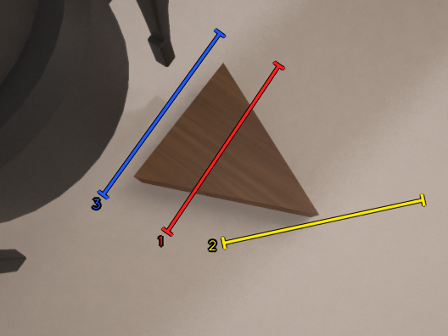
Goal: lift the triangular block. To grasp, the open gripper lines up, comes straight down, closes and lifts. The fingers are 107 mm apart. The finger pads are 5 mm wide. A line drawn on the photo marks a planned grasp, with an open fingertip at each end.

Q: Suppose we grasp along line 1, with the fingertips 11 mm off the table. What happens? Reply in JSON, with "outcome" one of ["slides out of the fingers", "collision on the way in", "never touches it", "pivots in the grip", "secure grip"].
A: {"outcome": "secure grip"}
